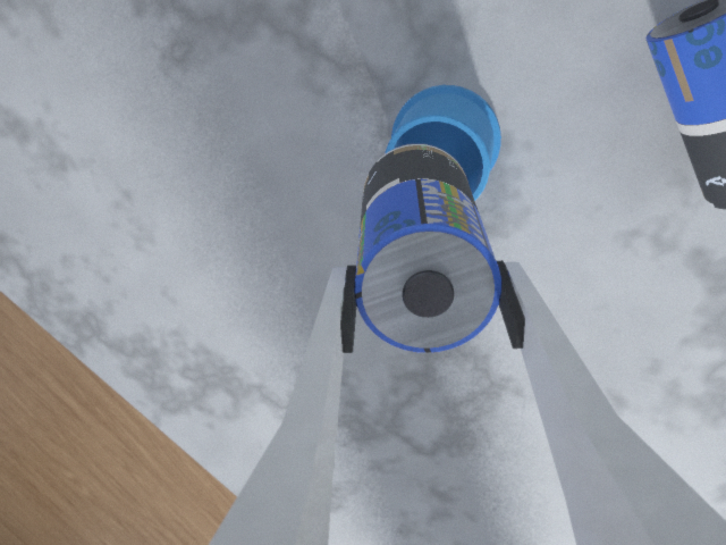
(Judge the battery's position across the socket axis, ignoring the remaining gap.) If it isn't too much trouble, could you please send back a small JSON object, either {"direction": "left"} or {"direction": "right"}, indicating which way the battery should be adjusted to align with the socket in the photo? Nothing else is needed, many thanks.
{"direction": "right"}
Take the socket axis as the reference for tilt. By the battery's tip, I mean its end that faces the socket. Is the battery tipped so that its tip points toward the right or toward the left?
Its tip points toward the left.
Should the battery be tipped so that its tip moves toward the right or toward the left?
Its tip should move toward the right.
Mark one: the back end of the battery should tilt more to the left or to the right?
left
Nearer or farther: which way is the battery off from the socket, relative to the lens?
Nearer
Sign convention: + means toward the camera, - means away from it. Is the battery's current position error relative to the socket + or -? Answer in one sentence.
The error is +.
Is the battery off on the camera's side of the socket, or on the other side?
the camera's side
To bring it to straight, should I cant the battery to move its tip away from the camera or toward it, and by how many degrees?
Tip toward the camera, 7°
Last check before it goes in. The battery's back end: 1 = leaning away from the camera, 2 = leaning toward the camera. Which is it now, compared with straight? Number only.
2
